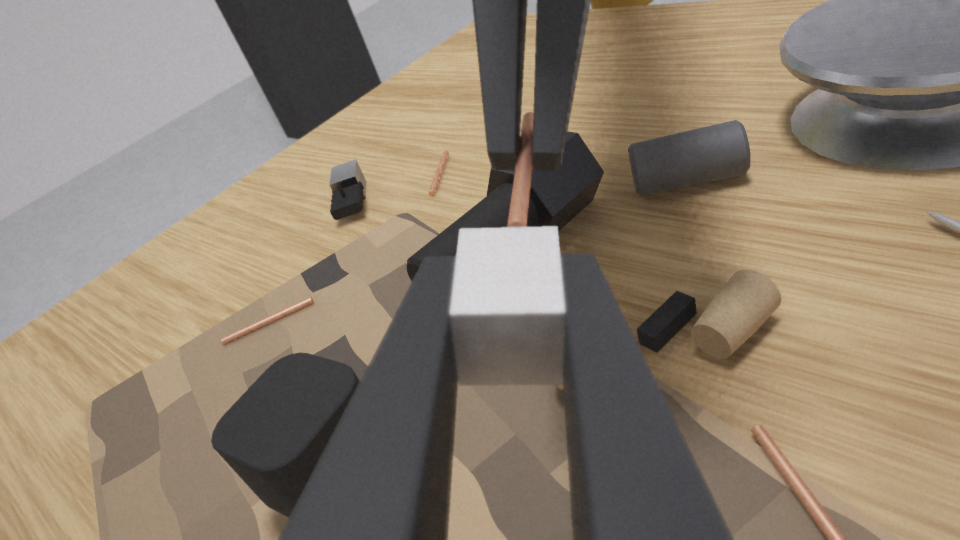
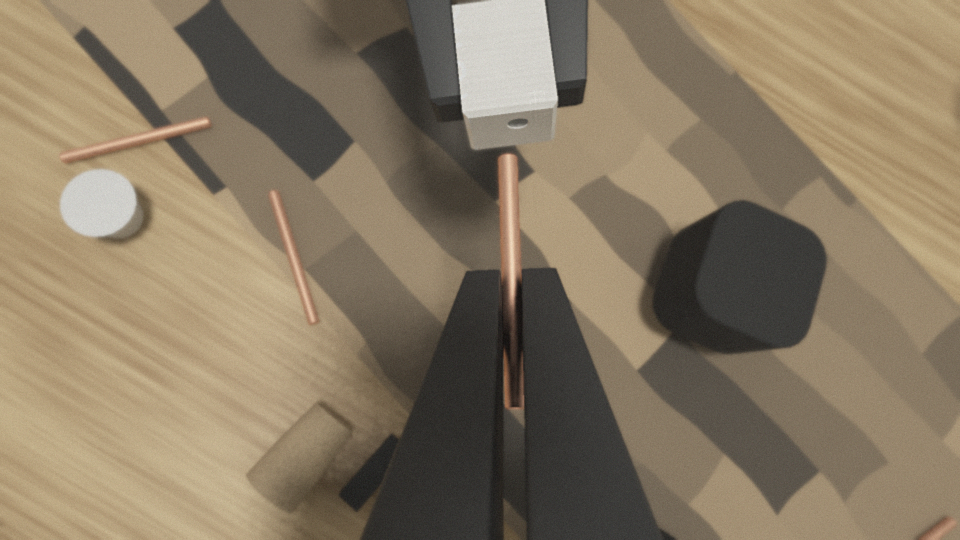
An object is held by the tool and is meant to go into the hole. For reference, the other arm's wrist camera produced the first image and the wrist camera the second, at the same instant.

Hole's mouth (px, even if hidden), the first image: x=502, y=250
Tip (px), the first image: x=516, y=227
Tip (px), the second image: x=507, y=156
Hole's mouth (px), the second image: x=518, y=123
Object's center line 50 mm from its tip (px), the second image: x=515, y=399
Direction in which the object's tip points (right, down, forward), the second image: [-0.02, -0.98, 0.20]
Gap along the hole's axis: 7.3 mm
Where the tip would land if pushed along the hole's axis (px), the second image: x=504, y=124
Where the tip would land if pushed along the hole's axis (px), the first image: x=516, y=248

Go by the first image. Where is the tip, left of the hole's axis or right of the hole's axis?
Right

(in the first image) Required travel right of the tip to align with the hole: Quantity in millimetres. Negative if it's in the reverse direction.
-3.0
